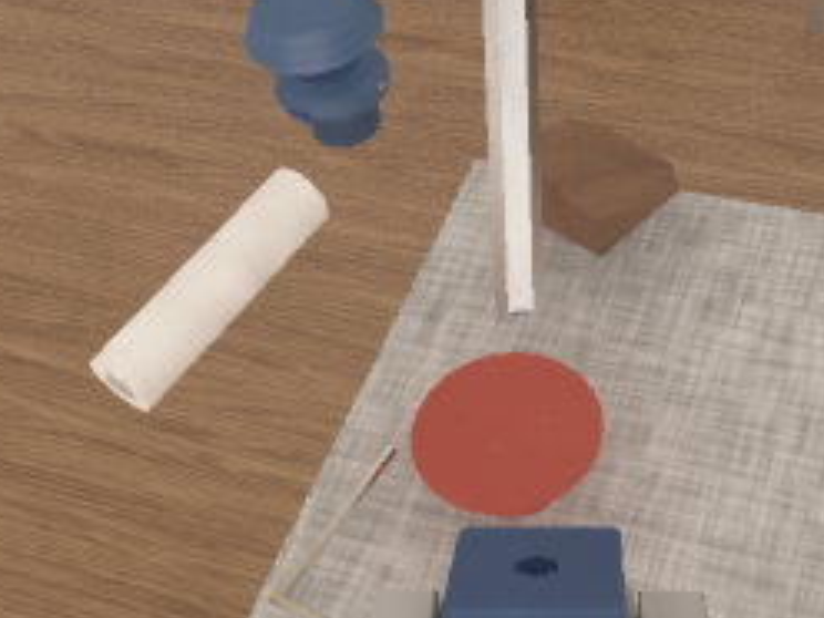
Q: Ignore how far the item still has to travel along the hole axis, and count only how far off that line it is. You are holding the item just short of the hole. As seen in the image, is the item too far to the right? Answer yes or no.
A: No

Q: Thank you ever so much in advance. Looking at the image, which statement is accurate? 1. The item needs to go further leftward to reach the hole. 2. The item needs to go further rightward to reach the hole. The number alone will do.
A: 2

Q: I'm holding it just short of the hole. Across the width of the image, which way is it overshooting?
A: To the left.
